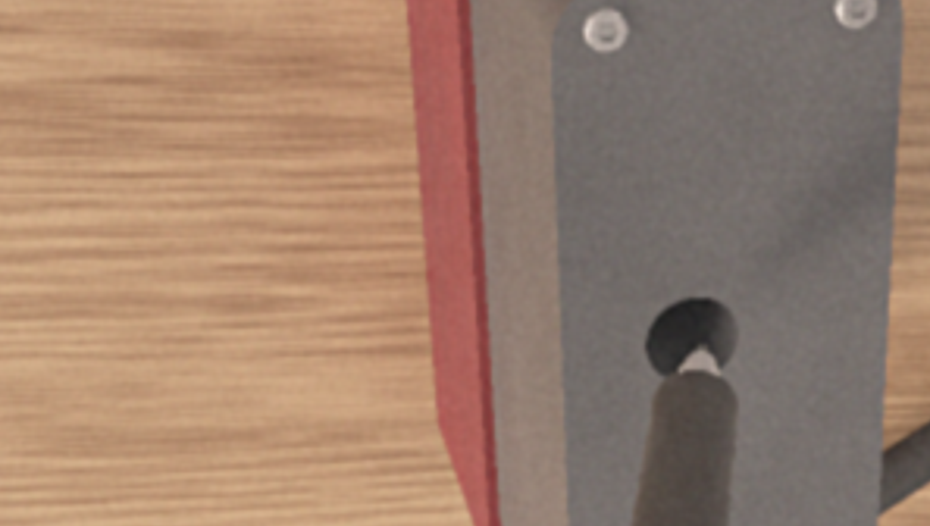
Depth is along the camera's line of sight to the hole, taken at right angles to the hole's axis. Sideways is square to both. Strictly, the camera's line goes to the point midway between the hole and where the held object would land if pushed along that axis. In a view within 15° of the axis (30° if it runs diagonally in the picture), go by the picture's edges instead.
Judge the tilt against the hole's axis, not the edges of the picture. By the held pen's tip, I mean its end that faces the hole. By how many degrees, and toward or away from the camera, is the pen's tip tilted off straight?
13 degrees, away from the camera.
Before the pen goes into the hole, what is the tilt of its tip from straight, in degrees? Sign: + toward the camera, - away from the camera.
-13°
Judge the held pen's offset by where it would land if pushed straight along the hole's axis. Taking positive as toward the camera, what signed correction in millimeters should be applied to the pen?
-3 mm
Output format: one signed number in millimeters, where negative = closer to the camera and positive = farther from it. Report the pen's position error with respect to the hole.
-3
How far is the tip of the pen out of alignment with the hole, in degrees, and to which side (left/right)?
15 degrees, right
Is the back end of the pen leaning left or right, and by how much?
Left, 15°
